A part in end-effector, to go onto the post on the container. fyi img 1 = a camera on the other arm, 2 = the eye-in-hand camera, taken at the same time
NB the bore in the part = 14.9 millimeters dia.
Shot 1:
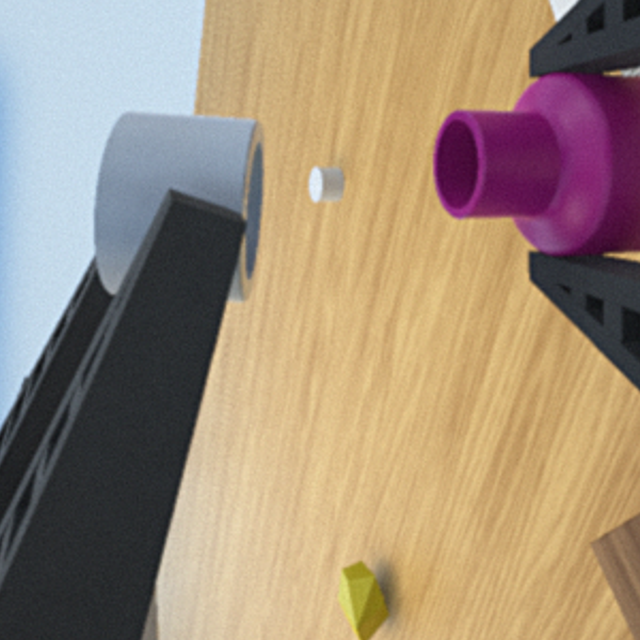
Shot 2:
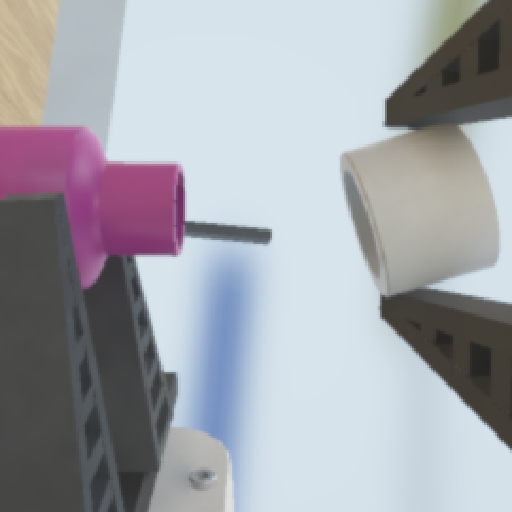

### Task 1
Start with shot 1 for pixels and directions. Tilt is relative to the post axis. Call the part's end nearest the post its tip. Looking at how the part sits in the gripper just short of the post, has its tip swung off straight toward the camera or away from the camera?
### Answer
Its tip has swung 17° toward the camera.
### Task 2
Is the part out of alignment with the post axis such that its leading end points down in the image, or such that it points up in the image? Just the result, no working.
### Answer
Down
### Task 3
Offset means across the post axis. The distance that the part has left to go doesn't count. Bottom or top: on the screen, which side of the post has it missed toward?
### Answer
bottom
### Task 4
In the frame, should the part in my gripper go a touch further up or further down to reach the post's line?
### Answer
up
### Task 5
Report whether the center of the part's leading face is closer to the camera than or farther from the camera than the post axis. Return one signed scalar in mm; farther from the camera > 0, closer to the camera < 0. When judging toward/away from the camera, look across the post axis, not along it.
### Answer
-0.4
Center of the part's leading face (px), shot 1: (254, 210)
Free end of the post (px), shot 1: (456, 164)
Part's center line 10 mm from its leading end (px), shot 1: (161, 204)
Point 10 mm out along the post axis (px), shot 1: (378, 164)
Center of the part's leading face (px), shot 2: (361, 224)
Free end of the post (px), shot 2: (180, 209)
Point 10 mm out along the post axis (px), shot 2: (251, 210)
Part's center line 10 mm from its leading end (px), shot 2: (437, 203)
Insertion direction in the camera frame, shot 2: [-1.00, -0.02, 0.07]
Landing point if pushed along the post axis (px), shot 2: (175, 221)
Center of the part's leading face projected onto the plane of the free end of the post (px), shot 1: (458, 206)
